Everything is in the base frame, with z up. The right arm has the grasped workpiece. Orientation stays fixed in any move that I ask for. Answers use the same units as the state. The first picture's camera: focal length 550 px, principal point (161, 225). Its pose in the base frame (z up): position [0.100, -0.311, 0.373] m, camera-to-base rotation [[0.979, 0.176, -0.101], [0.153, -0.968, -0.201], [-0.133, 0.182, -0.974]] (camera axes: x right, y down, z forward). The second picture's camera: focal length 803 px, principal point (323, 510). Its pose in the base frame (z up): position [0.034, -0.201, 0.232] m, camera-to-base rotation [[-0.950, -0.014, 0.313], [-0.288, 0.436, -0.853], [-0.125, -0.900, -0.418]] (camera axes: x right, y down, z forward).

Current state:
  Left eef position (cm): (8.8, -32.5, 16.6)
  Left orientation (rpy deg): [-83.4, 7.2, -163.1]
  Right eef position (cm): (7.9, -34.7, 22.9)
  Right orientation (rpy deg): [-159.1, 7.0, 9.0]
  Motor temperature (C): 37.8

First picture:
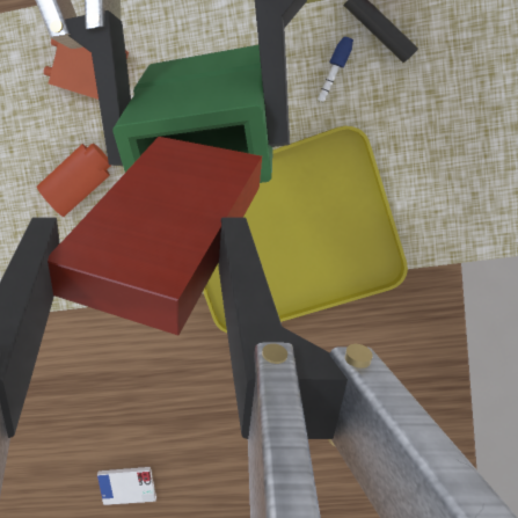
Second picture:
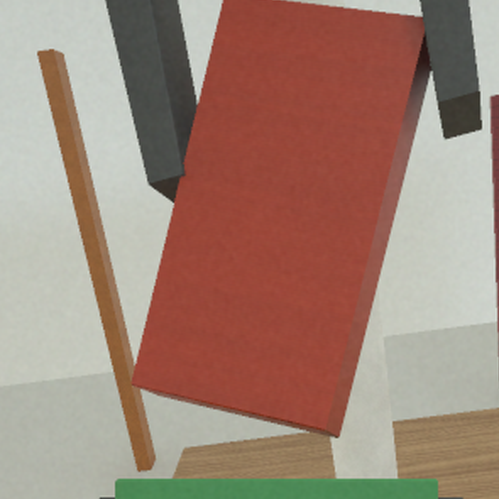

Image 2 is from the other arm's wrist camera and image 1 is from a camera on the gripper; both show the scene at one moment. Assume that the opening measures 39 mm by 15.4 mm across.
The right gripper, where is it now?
(7.9, -34.7, 22.9)

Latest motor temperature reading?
37.8 C
